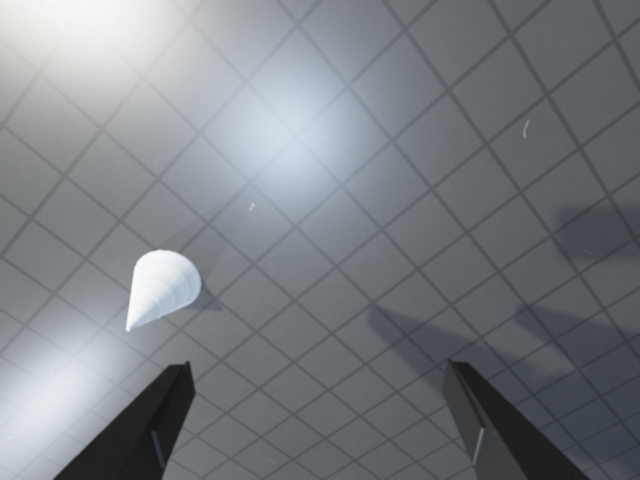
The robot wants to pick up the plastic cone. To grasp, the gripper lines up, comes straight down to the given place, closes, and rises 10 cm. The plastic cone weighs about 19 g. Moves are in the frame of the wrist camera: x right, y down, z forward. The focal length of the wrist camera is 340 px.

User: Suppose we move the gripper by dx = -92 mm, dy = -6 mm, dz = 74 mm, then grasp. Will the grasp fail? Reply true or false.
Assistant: false
